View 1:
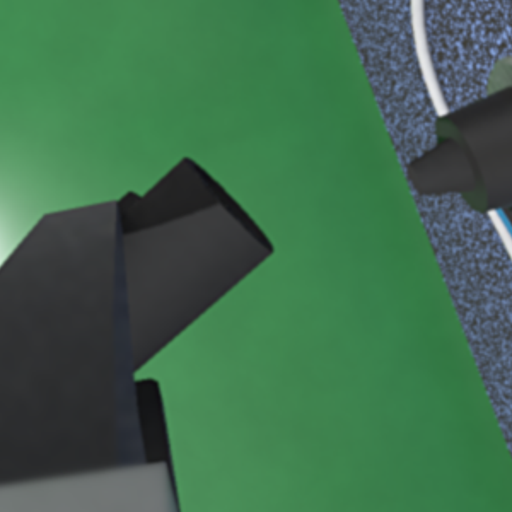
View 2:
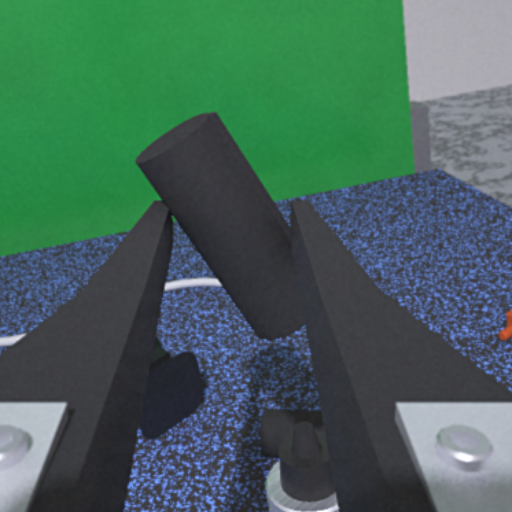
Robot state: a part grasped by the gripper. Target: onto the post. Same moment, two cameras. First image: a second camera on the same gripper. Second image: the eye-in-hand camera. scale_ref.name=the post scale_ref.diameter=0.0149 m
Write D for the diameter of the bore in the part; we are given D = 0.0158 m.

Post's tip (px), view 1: (413,179)
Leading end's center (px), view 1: (230,202)
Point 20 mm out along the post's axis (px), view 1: (266,229)
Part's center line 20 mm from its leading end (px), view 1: (136,286)
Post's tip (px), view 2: (303,427)
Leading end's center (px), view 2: (289,312)
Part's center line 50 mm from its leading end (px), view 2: (177,146)
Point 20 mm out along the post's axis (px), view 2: (293,354)
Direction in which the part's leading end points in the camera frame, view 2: [0.53, 0.80, 0.28]
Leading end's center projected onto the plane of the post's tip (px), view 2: (300,392)
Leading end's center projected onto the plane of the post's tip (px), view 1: (378,150)
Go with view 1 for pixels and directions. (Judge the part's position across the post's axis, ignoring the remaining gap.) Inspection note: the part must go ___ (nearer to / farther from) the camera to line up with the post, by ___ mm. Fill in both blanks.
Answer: Nearer to, 13.1 mm
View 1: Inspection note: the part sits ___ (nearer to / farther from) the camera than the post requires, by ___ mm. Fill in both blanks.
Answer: Farther from, 13.1 mm
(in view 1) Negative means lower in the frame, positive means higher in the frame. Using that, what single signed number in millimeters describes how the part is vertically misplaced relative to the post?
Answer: +5.4 mm
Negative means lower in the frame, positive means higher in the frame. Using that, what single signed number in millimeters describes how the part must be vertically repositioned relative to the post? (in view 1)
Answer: -5.4 mm
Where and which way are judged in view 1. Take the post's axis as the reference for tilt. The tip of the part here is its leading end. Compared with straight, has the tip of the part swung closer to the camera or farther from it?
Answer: closer
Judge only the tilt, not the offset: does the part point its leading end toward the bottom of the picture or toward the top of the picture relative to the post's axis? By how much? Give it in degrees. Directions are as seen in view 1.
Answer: Up, 22 deg
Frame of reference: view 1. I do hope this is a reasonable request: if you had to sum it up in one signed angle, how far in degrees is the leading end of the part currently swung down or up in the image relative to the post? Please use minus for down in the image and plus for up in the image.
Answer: +22°
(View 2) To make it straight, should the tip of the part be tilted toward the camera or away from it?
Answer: The tip should be tilted 2° toward the camera.
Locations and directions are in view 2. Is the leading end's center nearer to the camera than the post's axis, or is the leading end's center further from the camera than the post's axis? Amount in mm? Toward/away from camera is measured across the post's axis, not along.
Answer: Further, 14.1 mm
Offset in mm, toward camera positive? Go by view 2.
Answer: -14.1 mm
